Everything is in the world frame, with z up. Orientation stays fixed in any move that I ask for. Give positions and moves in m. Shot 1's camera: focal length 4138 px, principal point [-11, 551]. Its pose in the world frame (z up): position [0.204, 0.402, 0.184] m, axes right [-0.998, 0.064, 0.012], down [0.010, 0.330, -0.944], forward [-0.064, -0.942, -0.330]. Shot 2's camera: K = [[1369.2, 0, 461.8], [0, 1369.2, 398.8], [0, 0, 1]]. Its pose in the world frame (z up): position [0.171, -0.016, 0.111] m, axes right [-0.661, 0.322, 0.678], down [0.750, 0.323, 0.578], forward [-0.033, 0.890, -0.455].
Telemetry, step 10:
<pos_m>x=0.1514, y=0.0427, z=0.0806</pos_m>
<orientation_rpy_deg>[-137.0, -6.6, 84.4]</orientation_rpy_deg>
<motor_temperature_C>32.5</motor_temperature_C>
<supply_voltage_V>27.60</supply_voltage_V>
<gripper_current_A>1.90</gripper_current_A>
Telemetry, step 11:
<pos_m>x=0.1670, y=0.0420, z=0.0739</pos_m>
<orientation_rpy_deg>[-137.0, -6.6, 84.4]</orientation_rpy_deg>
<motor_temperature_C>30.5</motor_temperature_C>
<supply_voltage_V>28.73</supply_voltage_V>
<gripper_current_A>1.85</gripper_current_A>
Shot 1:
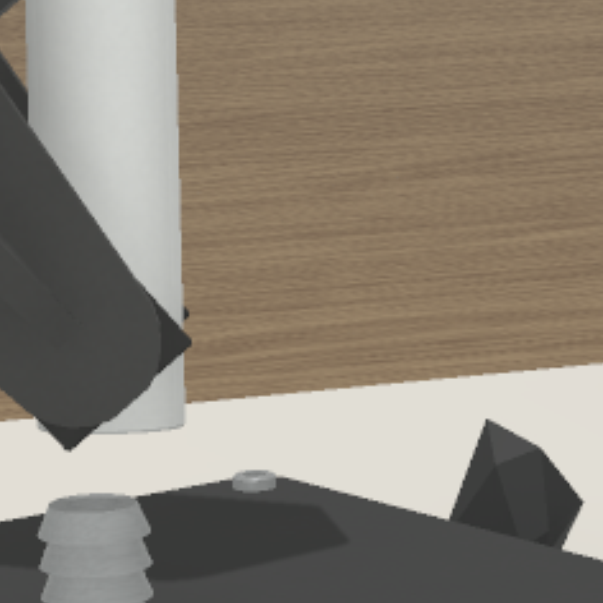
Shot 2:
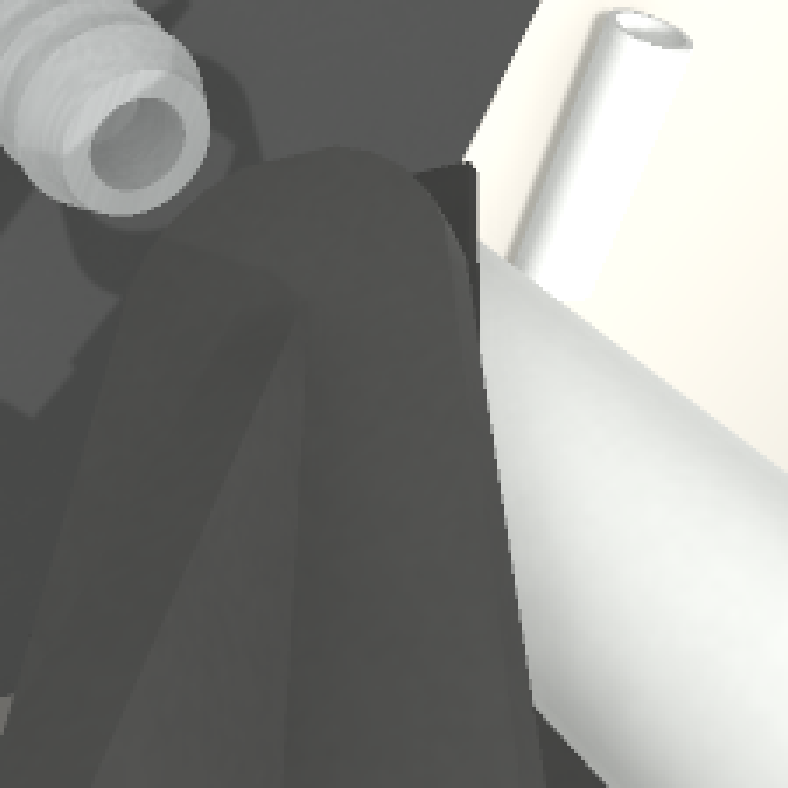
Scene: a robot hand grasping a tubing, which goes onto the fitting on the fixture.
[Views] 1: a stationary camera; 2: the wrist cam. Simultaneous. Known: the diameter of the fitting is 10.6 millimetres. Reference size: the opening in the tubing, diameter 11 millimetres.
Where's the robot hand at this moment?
x=0.1670, y=0.0420, z=0.0739
